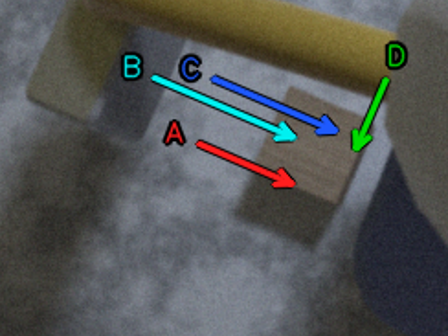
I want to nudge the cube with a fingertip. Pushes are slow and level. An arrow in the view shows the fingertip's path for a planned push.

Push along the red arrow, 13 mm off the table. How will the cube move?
It slides, and turns counterclockwise by about 35° (seen from above).
